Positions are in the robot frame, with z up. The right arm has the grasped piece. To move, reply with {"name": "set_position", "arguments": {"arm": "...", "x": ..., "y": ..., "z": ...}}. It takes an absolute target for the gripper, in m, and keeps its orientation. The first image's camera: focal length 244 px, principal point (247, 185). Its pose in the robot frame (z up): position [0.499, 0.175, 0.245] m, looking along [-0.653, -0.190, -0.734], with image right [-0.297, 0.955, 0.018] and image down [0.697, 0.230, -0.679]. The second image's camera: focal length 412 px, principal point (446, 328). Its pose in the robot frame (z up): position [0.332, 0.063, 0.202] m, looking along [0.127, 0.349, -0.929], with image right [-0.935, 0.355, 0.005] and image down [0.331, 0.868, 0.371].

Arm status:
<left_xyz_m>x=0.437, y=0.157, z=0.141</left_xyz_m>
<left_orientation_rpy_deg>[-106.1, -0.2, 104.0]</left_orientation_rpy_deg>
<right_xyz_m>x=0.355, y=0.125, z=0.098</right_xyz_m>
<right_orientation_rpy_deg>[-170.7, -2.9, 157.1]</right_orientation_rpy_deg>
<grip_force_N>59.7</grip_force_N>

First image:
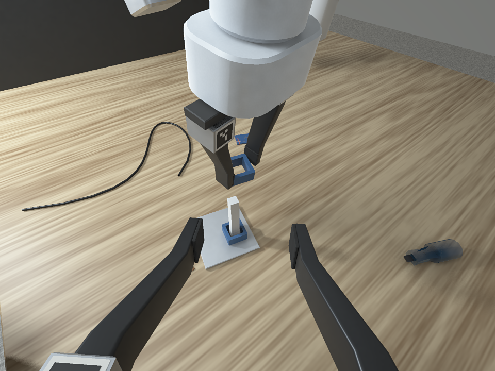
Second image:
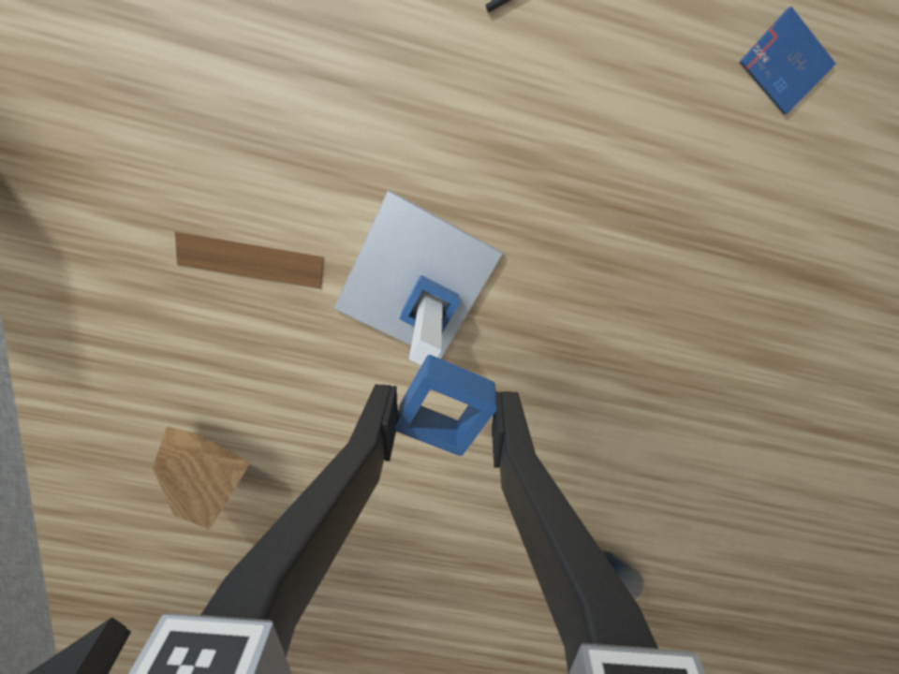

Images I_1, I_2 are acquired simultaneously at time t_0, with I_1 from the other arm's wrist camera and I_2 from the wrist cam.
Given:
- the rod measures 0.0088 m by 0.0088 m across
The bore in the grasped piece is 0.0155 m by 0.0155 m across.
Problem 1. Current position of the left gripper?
x=0.437, y=0.157, z=0.141

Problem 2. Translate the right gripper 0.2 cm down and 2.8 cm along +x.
{"name": "set_position", "arguments": {"arm": "right", "x": 0.383, "y": 0.125, "z": 0.096}}

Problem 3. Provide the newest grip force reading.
59.7 N
